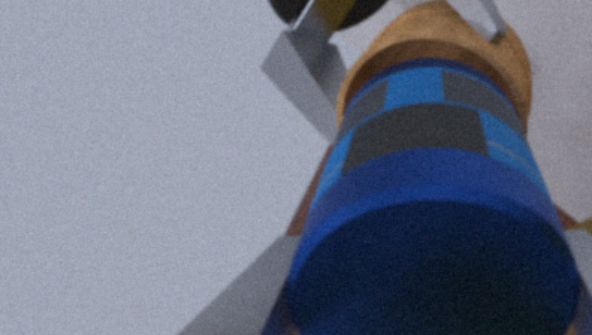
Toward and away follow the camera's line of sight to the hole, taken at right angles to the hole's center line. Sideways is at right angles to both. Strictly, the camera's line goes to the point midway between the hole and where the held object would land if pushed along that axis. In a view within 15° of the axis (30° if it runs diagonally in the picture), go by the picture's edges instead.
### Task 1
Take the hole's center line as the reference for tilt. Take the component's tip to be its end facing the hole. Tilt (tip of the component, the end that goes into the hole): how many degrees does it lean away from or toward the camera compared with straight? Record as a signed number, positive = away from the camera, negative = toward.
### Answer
4°
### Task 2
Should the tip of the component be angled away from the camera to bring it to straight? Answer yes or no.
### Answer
no
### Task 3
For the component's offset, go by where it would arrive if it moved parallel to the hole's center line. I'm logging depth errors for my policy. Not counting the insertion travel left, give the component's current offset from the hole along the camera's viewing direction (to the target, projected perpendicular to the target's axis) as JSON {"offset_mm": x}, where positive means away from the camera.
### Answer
{"offset_mm": 1.6}
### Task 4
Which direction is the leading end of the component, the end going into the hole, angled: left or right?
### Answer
left
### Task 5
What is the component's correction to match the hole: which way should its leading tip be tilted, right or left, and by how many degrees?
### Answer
Right, 10 degrees
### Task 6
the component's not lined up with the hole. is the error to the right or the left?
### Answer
to the right
